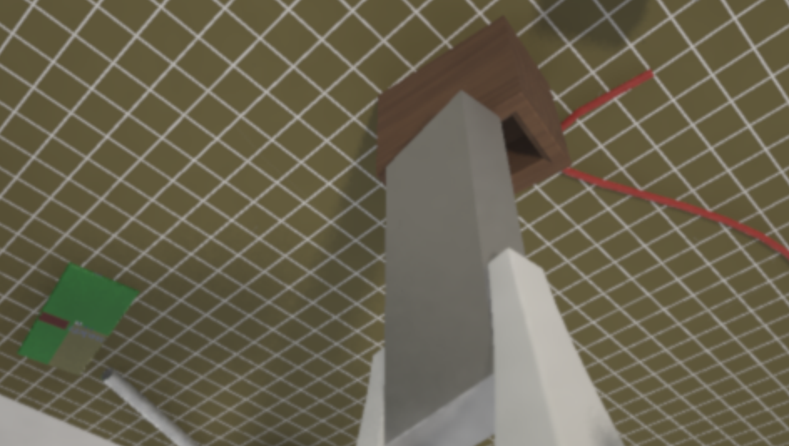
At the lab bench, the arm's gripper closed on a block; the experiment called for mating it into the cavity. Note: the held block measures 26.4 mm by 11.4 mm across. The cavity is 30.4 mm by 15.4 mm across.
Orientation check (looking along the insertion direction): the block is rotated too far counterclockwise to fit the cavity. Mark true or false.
True

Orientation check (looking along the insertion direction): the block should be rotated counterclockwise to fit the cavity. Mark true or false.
False

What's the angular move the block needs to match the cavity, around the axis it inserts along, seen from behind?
16 degrees clockwise

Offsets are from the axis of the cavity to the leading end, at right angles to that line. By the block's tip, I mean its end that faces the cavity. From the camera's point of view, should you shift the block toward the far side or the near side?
The far side

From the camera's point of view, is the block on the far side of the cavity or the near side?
The near side

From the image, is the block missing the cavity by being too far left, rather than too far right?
Yes
